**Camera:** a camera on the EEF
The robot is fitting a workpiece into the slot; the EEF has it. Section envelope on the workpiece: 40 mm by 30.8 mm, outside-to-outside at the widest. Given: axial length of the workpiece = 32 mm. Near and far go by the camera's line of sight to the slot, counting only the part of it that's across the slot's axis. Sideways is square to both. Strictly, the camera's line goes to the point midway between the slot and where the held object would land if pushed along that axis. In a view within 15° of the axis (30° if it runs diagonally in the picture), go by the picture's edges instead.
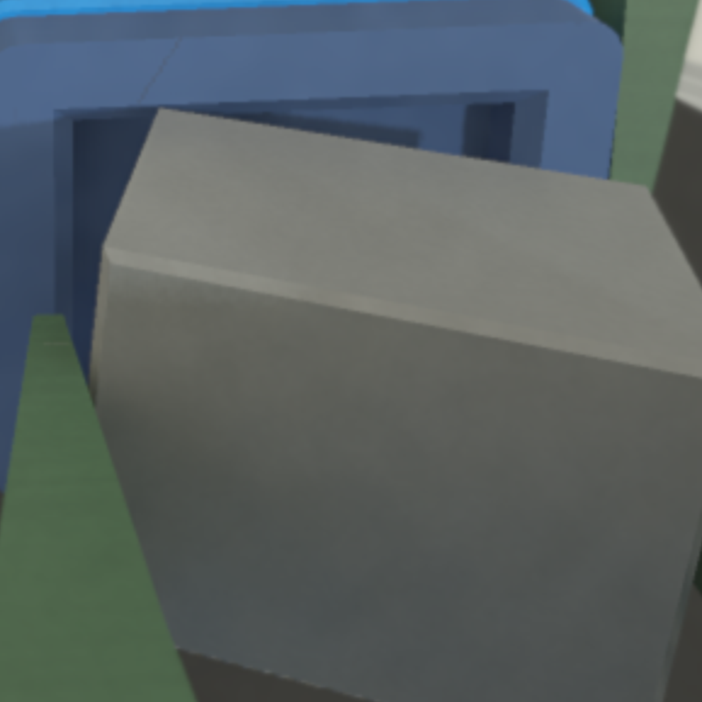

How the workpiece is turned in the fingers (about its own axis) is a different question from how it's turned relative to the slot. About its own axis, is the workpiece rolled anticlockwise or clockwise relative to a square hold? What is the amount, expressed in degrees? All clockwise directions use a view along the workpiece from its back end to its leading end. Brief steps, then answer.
Across its leading end, its midline runs from (150, 260) to (597, 346)
Square in the fingers, that would run from (149, 280) to (600, 325)
So it's rolled about 6° clockwise
Answer: 6 deg clockwise
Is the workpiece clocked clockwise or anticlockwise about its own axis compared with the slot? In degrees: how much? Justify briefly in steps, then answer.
Across its leading end, its midline runs from (150, 260) to (597, 346)
Matched to the slot, that would run from (149, 278) to (600, 327)
So it's rolled about 5° clockwise
Answer: 5 deg clockwise
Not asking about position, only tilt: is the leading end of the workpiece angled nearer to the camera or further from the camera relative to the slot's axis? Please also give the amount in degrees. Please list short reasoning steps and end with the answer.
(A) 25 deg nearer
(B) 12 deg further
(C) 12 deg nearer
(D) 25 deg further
Leading end at (364, 301)
30 mm back along its center line: (369, 496)
If it were straight, that would be at (509, 529)
The difference has a component of 75.5 px nearer to the camera
At about 11.91 px/mm, that's 75.5 / 11.91 = 6.3 mm
Its back end leans asin(6.3 / 30) = 12° that way, so its leading end points further from the camera
Answer: B
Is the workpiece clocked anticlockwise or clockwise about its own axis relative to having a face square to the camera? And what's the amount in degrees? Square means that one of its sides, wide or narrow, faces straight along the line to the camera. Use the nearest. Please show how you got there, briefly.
Across its leading end, its midline runs from (150, 260) to (597, 346)
Square to the camera, that would run from (149, 291) to (601, 313)
So it's rolled about 9° clockwise
Answer: 9 deg clockwise
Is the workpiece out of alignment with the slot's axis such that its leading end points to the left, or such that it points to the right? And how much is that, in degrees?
14 deg right
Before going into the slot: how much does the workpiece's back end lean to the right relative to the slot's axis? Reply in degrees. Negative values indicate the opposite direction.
-14
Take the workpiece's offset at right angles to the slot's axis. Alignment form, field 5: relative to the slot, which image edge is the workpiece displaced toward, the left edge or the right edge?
Right edge
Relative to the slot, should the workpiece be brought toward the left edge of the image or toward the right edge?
It should be brought toward the left edge.
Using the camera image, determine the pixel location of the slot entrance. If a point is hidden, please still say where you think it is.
(292, 274)
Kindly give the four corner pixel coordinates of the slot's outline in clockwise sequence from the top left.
(75, 128), (525, 110), (493, 410), (76, 427)
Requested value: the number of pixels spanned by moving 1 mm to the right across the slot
10.6
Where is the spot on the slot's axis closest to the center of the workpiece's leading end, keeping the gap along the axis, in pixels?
(313, 312)
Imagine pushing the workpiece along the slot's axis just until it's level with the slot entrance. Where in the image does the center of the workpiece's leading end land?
(340, 264)
